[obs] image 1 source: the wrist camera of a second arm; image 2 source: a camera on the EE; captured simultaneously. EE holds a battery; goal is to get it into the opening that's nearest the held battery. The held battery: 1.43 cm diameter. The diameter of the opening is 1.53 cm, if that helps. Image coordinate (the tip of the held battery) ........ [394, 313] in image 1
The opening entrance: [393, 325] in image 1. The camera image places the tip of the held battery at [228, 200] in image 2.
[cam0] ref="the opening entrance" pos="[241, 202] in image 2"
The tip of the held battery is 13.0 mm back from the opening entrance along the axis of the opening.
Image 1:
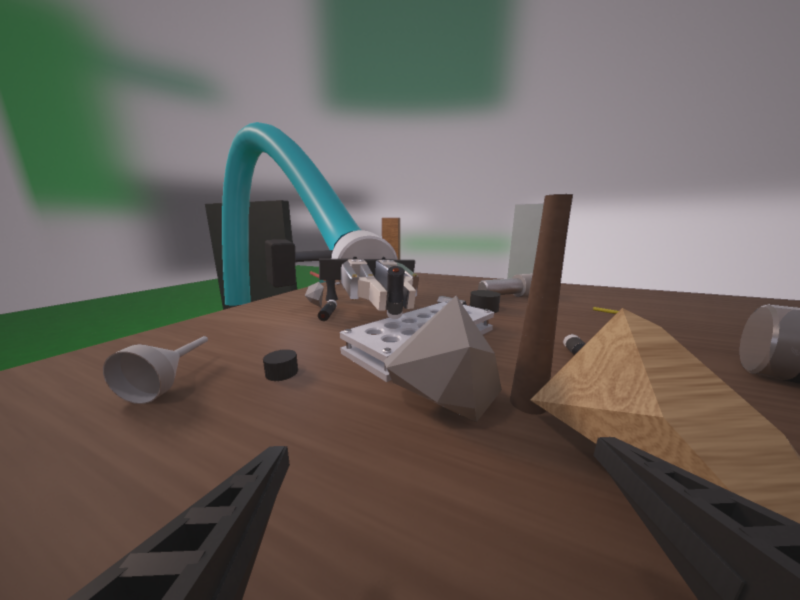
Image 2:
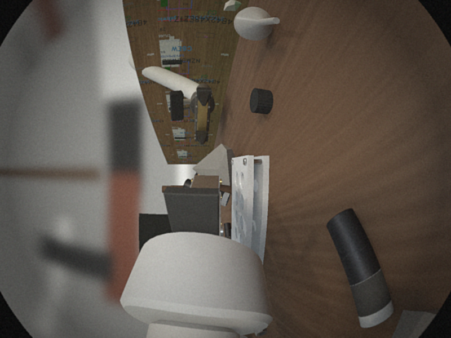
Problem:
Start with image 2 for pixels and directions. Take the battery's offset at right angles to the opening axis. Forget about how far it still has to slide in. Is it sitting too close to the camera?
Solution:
No
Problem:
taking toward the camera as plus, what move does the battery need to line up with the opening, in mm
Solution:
+4.0 mm
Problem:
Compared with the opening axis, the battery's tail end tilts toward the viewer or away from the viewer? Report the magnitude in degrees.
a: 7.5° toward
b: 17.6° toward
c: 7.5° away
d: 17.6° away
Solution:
d
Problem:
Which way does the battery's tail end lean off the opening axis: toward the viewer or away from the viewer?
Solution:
away
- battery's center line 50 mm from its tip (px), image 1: [396, 270]
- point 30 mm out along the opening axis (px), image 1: [392, 295]
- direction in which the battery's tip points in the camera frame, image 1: [-0.03, 0.73, 0.68]
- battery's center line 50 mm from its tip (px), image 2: [185, 184]
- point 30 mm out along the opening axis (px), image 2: [212, 203]
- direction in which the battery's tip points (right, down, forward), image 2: [0.93, 0.31, -0.19]
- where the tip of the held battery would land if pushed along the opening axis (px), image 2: [240, 199]
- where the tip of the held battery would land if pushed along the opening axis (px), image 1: [394, 326]
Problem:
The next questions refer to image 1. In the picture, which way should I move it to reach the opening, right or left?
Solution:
left
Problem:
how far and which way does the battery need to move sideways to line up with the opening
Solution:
1.7 mm left
